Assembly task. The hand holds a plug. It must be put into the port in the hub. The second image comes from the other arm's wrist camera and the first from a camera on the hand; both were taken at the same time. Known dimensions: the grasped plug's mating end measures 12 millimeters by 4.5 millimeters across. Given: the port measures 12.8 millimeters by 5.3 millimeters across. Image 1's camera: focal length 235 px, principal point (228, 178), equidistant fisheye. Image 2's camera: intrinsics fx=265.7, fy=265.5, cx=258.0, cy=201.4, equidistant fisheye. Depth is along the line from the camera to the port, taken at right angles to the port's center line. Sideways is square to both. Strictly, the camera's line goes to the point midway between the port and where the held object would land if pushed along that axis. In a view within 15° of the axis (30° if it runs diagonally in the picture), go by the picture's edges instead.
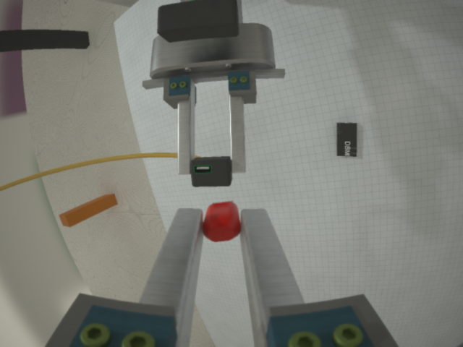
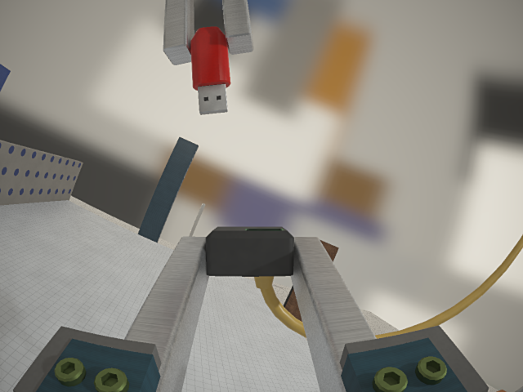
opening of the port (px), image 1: (202, 169)
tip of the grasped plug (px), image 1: (223, 205)
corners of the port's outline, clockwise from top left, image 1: (194, 166), (210, 165), (211, 172), (194, 172)
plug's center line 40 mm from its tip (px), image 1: (221, 232)
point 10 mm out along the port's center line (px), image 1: (199, 172)
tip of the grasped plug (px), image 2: (213, 112)
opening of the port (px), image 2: (264, 229)
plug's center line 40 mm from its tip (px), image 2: (208, 32)
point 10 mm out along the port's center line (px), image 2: (264, 202)
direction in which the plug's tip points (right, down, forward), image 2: [0.10, 0.99, 0.10]
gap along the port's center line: 0.0482 m
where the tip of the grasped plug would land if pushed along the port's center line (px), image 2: (211, 226)
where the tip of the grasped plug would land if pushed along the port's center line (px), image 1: (230, 181)

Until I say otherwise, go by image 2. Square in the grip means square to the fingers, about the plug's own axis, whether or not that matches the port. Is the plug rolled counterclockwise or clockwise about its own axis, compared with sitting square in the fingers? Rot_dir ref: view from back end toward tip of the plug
counterclockwise

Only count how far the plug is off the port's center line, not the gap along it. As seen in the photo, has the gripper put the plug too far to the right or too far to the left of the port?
It has put it too far to the left.

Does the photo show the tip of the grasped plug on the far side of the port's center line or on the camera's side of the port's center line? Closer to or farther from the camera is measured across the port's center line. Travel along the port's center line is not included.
far side

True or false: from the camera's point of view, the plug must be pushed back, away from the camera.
False

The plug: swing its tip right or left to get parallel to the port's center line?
left

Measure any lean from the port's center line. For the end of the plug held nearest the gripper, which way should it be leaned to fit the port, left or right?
right

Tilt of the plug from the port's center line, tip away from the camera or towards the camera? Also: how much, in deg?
away, 5°

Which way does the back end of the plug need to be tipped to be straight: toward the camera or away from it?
The back end needs to be tipped away from the camera.
